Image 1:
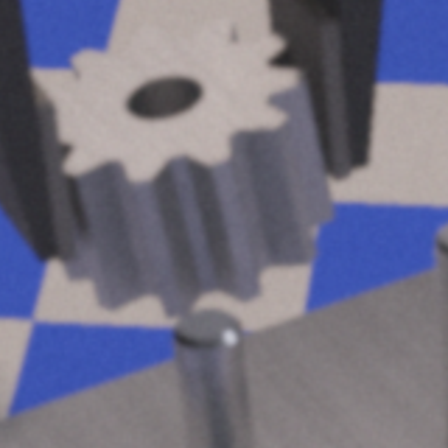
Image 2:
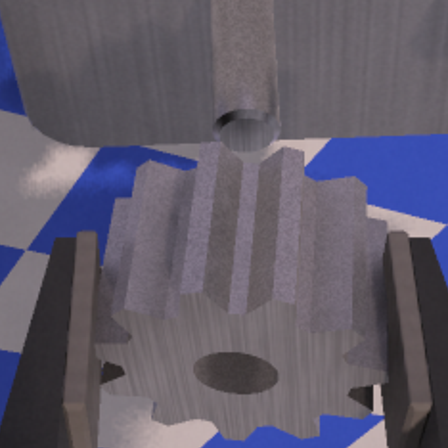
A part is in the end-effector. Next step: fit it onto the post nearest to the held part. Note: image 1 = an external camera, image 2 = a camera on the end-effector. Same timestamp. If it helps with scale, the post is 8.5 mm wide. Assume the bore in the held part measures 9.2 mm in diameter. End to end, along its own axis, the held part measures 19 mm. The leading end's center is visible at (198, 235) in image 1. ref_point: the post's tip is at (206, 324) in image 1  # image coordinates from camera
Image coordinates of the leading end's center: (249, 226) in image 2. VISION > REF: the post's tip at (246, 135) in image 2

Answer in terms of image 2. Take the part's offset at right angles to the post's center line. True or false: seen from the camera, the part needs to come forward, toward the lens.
True
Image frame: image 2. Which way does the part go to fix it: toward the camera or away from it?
Toward the camera, 0.9 mm.
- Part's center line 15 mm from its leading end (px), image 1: (171, 125)
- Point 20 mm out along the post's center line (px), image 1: (188, 177)
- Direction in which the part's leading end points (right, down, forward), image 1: [0.17, 0.72, 0.68]
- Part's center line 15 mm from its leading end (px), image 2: (238, 341)
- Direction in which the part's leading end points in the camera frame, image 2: [0.11, -0.72, 0.69]
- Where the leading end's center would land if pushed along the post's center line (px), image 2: (246, 140)
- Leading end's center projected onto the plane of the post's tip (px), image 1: (209, 327)
